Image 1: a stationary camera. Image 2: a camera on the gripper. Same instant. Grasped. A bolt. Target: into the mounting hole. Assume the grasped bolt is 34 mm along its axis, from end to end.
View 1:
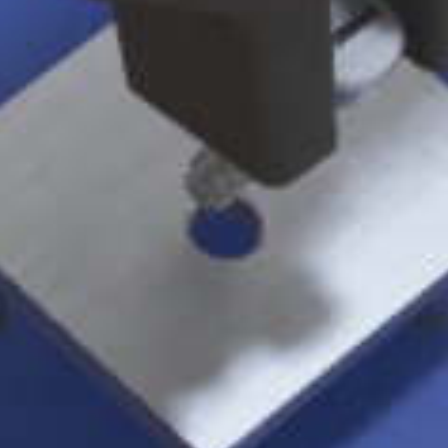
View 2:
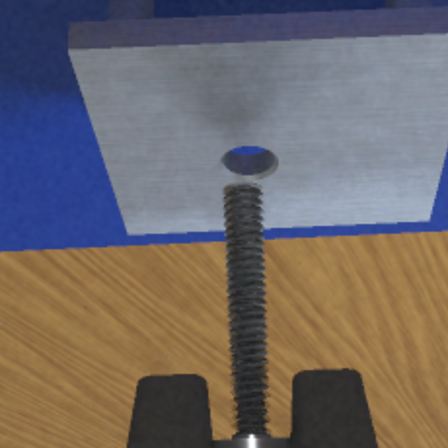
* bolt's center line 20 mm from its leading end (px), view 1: (286, 98)
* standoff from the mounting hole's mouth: 4.7 mm
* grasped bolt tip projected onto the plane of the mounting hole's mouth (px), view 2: (241, 154)
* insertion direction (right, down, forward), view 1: [-0.02, 0.50, 0.87]
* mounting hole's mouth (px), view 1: (227, 224)
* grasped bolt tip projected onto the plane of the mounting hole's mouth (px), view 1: (203, 214)
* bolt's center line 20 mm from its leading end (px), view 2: (248, 352)
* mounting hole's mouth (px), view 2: (248, 163)
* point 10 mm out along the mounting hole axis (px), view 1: (240, 158)
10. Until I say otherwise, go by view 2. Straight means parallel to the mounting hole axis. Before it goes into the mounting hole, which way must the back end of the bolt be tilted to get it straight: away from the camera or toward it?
The back end must be tilted 17° toward the camera.
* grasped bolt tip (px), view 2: (242, 187)
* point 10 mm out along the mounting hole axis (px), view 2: (251, 233)
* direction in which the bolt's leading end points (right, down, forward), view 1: [-0.21, 0.28, 0.94]
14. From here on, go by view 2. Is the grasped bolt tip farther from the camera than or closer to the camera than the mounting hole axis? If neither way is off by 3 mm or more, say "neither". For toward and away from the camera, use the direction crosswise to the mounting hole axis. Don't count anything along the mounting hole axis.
neither
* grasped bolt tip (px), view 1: (209, 183)
